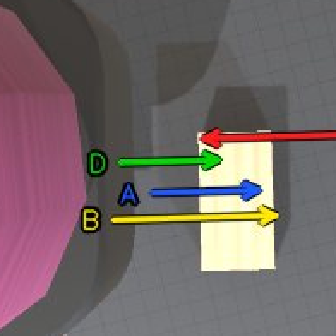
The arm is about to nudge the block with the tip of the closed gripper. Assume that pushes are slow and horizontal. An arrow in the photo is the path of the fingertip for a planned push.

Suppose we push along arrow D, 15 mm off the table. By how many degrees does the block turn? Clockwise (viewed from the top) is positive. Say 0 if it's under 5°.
16
